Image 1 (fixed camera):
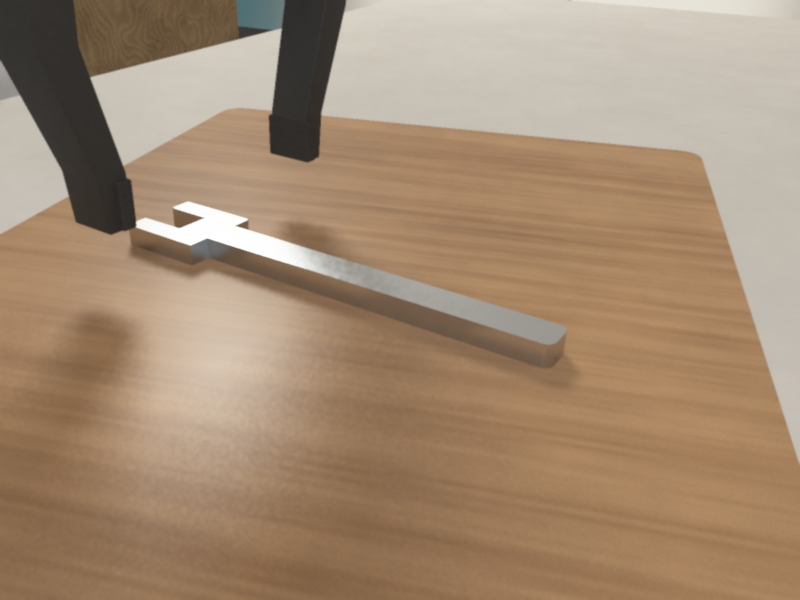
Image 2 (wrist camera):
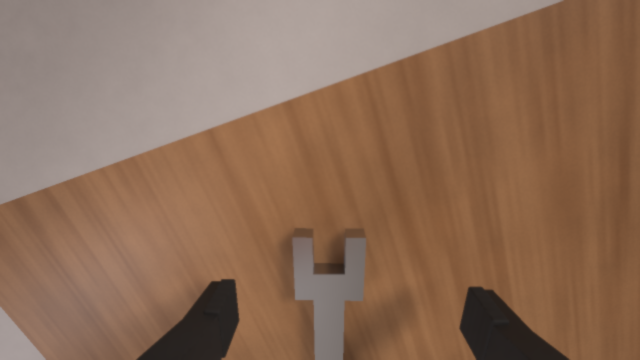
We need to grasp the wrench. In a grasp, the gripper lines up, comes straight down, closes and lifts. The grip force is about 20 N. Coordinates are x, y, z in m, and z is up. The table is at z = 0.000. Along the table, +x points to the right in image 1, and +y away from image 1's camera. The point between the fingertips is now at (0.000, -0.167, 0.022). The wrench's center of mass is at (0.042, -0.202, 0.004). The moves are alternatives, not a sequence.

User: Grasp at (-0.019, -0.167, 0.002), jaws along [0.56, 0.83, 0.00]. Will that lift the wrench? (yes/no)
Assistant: yes

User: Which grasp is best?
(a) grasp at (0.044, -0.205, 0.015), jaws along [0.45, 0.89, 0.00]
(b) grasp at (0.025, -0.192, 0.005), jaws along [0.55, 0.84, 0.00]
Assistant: (b)

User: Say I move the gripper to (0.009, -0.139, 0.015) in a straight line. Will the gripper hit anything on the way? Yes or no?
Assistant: No

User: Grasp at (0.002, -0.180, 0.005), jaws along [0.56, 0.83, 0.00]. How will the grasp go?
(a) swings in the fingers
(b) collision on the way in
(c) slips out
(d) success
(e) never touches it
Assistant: d

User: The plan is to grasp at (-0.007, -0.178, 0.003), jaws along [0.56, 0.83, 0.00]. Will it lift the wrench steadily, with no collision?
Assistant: Yes.

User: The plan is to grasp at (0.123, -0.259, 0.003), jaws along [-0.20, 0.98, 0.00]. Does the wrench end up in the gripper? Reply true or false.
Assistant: false
